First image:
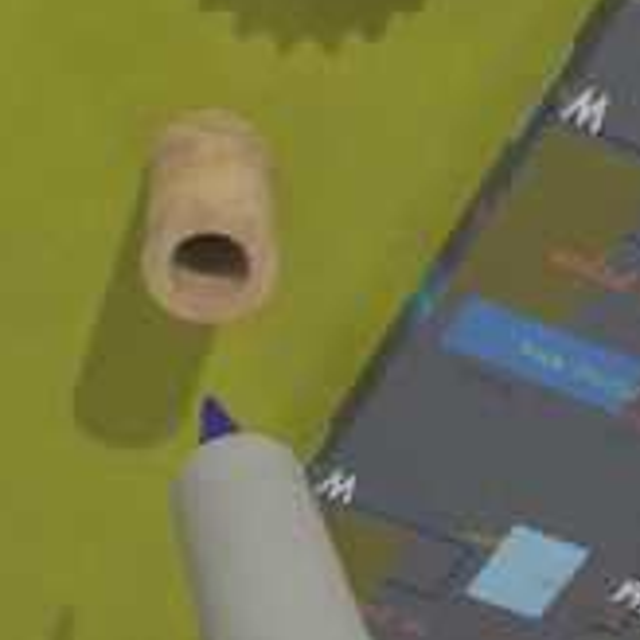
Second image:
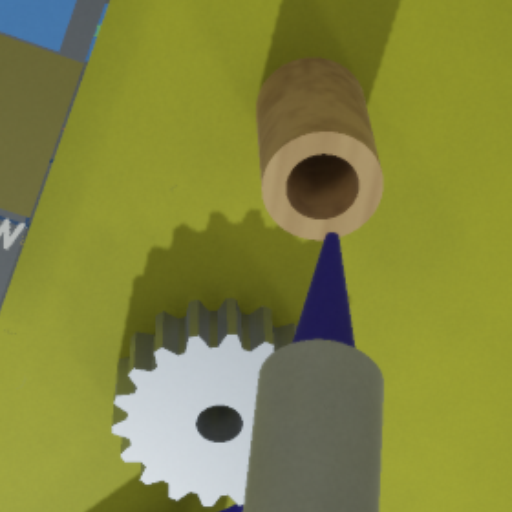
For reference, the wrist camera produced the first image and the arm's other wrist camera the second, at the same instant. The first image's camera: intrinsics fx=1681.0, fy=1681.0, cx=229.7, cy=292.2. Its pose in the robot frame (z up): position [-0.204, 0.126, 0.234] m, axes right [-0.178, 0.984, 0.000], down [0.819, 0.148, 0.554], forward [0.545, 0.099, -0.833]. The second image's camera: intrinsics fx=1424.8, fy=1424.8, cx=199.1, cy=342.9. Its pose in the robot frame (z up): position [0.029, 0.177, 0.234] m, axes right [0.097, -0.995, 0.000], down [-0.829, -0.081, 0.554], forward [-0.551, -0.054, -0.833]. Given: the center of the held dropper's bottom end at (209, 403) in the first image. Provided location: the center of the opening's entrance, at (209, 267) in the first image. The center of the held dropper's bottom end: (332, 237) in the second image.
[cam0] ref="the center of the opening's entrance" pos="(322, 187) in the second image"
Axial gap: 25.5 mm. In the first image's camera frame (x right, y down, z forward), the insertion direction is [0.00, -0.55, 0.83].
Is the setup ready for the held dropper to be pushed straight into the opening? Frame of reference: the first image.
No. Swing the held dropper's rear end 7° left and 14° to the far side, pivoting on its tip. Move the held dropper 5.2 mm to the near side. Then slide it straight in.
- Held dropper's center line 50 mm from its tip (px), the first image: (268, 591)
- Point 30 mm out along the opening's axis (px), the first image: (207, 392)
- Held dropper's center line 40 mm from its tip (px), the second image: (315, 457)
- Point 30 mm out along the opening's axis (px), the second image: (337, 284)
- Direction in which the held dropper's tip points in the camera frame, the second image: [0.12, -0.74, 0.67]
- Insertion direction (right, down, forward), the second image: [0.00, -0.55, 0.83]
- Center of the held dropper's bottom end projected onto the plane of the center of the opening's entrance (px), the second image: (319, 157)
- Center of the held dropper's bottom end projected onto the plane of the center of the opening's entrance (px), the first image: (211, 297)
